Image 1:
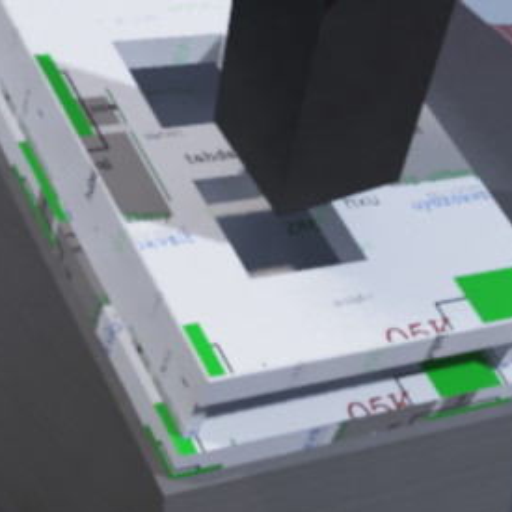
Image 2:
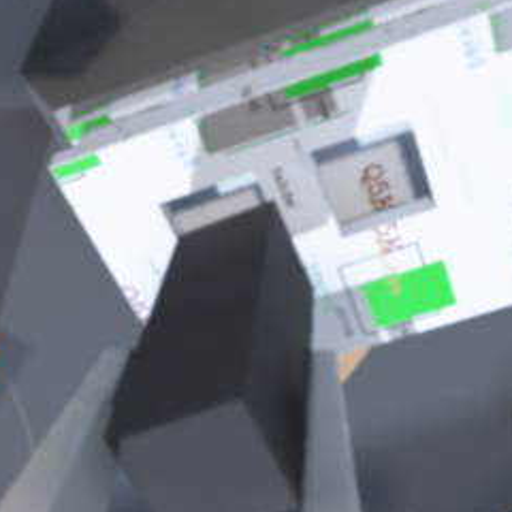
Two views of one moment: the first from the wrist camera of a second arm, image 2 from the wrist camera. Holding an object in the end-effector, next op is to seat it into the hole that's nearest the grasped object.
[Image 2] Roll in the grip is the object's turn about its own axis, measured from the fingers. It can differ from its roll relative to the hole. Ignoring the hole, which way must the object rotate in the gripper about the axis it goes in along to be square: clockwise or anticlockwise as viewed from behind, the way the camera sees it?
clockwise

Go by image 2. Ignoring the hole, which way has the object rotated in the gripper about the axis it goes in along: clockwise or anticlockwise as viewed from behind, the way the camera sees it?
anticlockwise

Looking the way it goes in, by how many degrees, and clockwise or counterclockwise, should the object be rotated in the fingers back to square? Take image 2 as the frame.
It should be rotated 22° clockwise back to square.

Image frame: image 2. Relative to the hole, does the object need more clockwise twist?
Yes.

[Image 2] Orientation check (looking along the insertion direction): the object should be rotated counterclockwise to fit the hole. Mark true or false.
False

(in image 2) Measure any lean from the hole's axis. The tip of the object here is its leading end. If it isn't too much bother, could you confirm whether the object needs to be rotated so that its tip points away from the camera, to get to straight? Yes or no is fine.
No

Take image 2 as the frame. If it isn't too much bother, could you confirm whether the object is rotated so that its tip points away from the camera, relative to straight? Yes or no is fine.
Yes

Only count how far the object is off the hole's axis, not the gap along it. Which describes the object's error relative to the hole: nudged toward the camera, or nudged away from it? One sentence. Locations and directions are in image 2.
It's nudged away from the camera.

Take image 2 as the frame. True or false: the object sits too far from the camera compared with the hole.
True

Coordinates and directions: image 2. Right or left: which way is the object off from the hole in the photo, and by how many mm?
Right, 5.8 mm

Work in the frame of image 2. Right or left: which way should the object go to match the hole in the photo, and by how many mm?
Left, 5.8 mm

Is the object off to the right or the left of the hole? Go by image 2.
It's off to the right.

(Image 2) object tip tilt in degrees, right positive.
4

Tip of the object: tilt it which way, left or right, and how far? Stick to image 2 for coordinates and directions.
4° to the left

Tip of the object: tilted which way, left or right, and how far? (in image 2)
4° to the right
